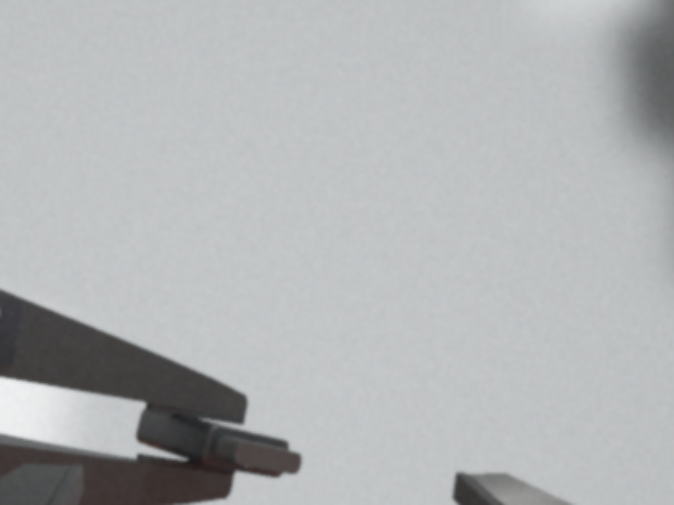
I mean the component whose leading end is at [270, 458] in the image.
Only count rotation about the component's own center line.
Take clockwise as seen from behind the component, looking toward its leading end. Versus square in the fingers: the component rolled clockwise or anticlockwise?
Anticlockwise
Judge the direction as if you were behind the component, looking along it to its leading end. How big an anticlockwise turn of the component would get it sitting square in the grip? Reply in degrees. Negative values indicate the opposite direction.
-4
